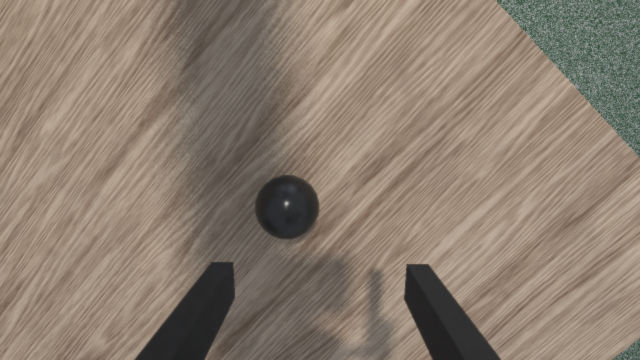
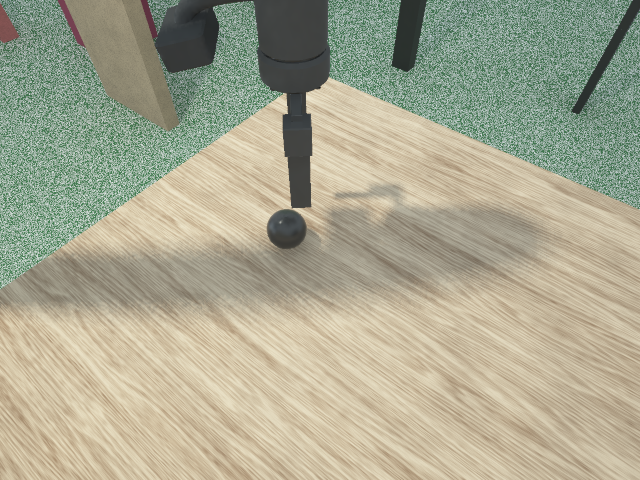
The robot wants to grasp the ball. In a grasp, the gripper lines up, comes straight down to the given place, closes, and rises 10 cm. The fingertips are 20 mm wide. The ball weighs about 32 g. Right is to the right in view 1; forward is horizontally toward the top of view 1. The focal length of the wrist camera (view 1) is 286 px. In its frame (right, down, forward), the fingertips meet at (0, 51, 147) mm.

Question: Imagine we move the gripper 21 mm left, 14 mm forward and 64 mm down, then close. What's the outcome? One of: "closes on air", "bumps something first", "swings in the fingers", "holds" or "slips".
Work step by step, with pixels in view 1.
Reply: Open fingertips: (230, 213) and (350, 214)
Their height above the table: 27 mm
Way in: clear.
The fingers overlap it by 20 mm from their tips.
Width at the pads: 45 mm
Once gripped, the pads press on it about 10° from head-on.
Weight: about 32 g
Center of mass: (287, 206), 4 mm horizontally from the middle of where it's gripped
The pads can hold that.
Answer: holds

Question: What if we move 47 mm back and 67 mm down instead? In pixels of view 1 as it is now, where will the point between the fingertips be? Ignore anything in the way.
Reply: (320, 288)

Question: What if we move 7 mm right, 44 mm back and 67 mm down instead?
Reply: (329, 285)
